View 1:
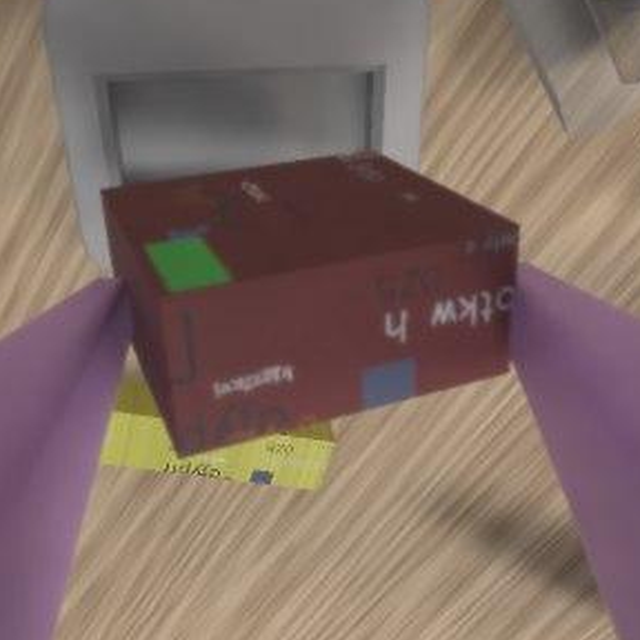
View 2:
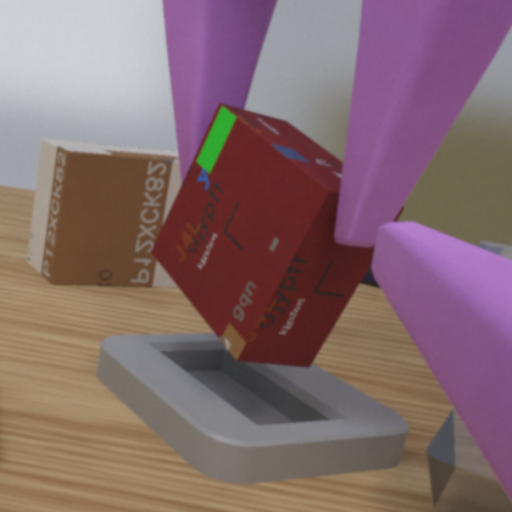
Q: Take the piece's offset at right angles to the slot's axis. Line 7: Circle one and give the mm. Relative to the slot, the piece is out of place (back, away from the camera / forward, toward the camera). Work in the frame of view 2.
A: Forward, toward the camera, 4.9 mm
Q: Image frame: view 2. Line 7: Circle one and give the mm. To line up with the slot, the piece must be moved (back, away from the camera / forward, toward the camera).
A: Back, away from the camera, 4.9 mm
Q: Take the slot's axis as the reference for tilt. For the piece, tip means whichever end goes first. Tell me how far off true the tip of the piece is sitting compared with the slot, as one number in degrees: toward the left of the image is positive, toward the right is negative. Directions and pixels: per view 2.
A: 15°
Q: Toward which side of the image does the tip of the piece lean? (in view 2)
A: Left
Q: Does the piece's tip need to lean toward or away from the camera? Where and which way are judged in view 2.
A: It needs to lean toward the camera.
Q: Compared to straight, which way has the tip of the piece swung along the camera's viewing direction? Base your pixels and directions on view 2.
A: Away from the camera
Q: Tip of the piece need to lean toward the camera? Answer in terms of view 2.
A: Yes
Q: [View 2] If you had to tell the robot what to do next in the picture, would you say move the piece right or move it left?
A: I'd say move it right.
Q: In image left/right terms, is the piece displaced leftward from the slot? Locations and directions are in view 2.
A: Yes
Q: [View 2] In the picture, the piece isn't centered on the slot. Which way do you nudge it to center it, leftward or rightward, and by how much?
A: Rightward, 7.3 mm
